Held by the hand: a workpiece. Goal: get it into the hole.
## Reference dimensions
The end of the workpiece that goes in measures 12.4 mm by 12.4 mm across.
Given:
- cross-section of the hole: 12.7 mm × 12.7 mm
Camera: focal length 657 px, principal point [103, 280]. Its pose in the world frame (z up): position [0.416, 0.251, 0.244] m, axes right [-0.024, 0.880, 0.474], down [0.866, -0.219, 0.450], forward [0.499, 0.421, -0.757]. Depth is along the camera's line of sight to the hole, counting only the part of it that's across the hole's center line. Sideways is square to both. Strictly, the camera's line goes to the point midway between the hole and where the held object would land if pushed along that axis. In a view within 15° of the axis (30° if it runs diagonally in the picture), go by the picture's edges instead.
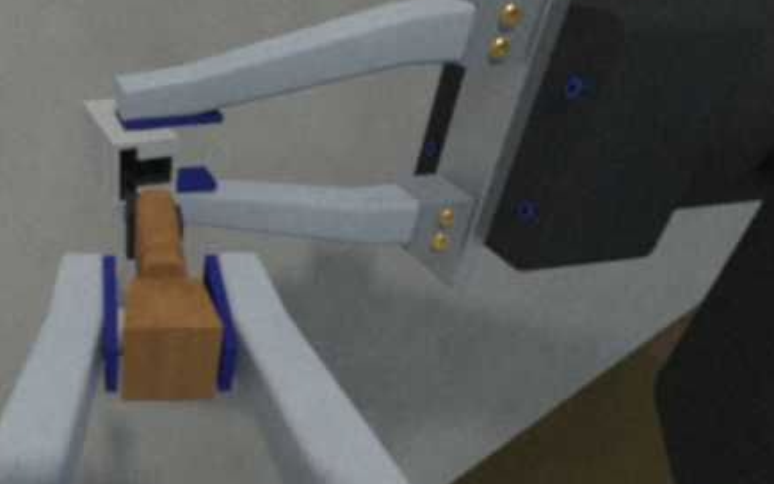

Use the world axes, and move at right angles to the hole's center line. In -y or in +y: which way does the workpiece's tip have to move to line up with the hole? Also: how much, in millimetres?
+y, 3.4 mm
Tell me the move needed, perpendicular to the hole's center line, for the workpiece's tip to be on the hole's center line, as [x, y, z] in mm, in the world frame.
[-3.2, 3.4, 1.0]
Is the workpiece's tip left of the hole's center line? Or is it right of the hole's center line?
Left
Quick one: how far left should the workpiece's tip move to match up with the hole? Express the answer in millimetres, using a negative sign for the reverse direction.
-4.8
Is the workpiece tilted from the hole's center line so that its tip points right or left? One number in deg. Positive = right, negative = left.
14.1
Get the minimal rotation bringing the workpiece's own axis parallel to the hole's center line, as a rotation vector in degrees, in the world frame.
[-14, -4, 0]
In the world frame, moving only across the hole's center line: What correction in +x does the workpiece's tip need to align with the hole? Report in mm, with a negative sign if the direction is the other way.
-3.2
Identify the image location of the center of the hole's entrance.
[145, 172]
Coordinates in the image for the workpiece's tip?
[152, 215]
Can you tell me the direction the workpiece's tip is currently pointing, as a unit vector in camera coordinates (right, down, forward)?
[0.00, -0.60, 0.80]
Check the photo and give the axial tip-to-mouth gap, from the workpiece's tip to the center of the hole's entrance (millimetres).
16.7 mm
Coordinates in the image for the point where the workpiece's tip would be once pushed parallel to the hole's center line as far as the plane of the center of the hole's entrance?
[131, 185]
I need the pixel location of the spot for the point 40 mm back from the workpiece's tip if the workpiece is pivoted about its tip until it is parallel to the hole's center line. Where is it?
[221, 314]
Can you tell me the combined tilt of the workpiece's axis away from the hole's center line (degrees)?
15.0°
